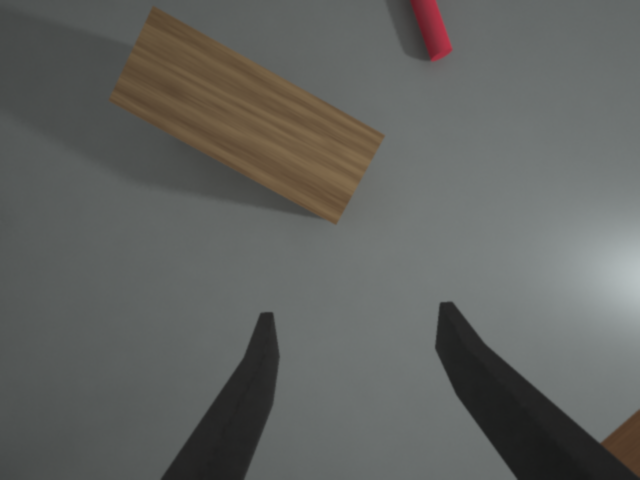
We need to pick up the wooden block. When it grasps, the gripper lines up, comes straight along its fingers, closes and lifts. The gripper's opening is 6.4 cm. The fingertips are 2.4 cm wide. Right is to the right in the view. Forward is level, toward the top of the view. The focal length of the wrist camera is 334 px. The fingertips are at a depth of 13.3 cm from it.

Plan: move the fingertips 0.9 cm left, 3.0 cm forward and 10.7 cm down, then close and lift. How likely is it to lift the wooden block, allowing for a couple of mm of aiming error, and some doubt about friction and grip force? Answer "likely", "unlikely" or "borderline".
unlikely
